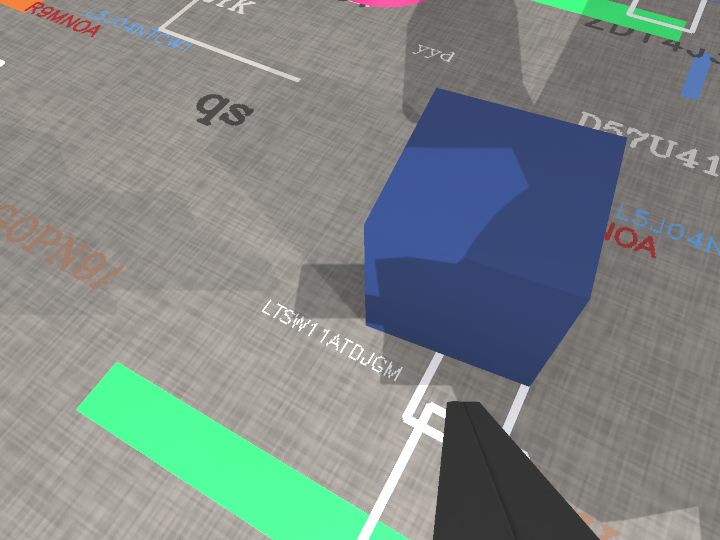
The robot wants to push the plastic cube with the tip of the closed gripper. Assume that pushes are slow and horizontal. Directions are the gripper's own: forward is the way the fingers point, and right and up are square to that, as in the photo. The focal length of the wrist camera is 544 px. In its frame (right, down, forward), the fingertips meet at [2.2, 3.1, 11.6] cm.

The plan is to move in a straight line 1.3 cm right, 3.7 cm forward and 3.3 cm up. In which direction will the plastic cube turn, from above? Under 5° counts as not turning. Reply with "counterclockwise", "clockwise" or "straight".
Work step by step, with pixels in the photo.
The push goes from [461, 414] to [494, 226].
In the photo, it goes mostly up.
The center of mass is at [483, 240]. Projected to the push's height, it's at [497, 195].
The push's line passes through the center of mass.
Pushing up, through the center of mass, slides it with almost no turn.
Answer: straight

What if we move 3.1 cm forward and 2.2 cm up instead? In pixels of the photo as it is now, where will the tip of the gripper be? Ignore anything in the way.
[445, 274]

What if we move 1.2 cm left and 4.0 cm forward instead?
[397, 340]

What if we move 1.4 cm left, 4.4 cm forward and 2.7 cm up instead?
[390, 243]

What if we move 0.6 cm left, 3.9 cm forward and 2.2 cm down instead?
[416, 410]
